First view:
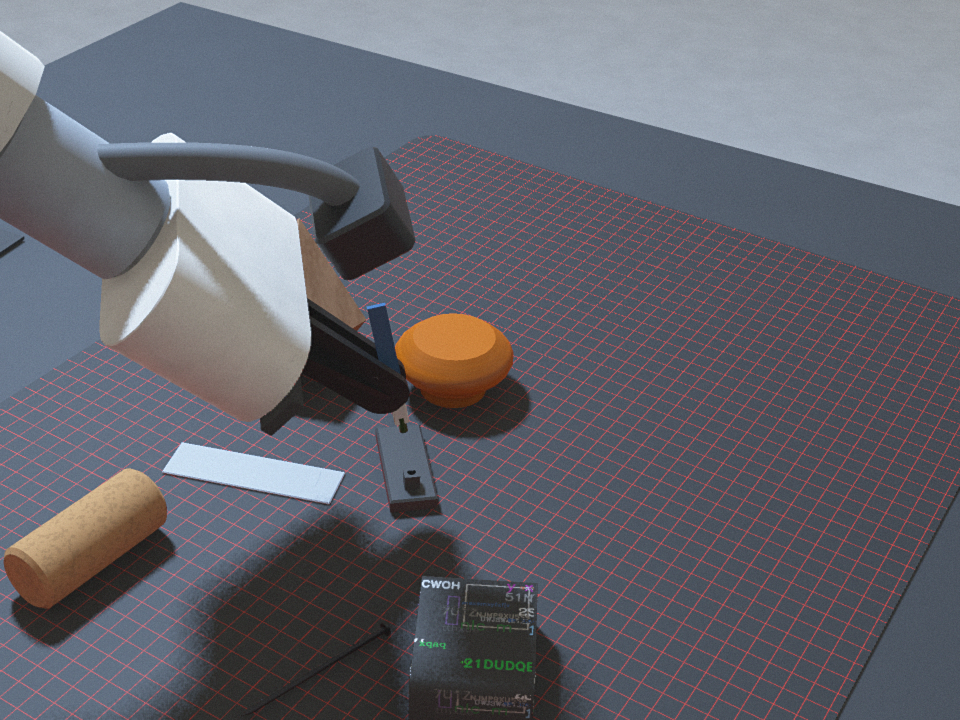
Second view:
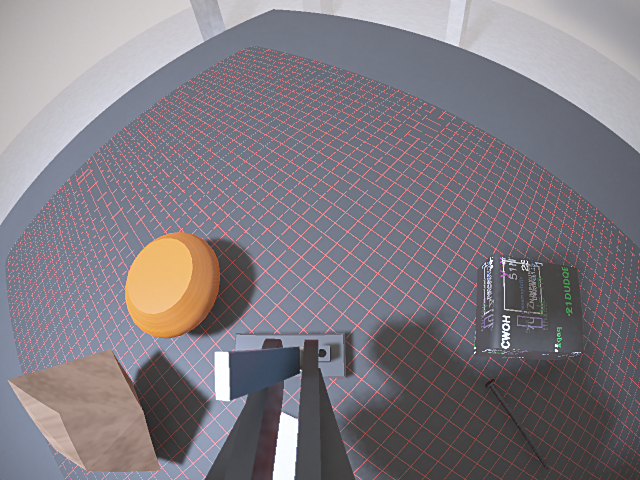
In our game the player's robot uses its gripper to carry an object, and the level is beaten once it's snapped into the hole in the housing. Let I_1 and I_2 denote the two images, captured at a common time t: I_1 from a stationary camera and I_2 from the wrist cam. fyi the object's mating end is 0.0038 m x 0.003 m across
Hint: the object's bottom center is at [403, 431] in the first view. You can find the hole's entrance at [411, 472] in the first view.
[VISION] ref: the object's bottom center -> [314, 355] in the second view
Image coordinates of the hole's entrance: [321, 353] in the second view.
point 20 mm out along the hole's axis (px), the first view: [411, 437]
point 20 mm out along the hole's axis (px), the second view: [317, 347]
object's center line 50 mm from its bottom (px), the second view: [256, 369]
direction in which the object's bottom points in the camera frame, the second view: [0.21, 0.32, 0.93]
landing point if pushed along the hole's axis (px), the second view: [320, 360]
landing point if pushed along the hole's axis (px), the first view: [403, 471]
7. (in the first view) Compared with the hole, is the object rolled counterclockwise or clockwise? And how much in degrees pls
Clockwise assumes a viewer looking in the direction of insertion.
Hard to tell from this view: probably between 15 deg clockwise and 14 deg counterclockwise. A closer look or another angle would help.
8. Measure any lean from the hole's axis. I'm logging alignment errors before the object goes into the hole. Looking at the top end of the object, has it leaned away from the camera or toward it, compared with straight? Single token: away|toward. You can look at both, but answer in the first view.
away
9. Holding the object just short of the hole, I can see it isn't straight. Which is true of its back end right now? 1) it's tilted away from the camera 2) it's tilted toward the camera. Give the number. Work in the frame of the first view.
1
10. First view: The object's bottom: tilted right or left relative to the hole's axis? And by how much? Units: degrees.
right, 11 deg
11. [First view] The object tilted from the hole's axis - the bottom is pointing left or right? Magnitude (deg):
right, 11 deg
